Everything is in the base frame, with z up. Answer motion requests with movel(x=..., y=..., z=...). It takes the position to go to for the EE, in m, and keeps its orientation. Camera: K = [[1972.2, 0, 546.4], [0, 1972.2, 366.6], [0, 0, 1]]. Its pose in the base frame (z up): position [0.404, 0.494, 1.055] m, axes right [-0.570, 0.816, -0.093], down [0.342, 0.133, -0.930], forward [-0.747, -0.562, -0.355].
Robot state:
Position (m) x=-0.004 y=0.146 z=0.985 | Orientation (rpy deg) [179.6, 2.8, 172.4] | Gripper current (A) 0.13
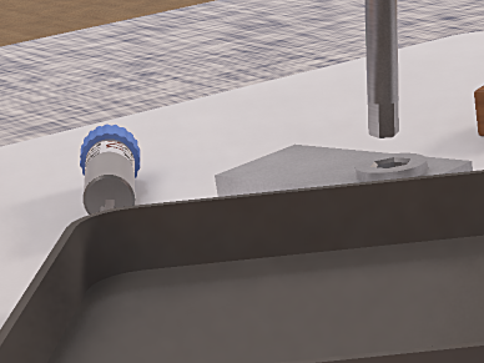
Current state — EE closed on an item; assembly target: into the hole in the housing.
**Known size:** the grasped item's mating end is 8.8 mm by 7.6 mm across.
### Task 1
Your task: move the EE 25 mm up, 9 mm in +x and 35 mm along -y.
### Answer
movel(x=0.005, y=0.111, z=1.010)
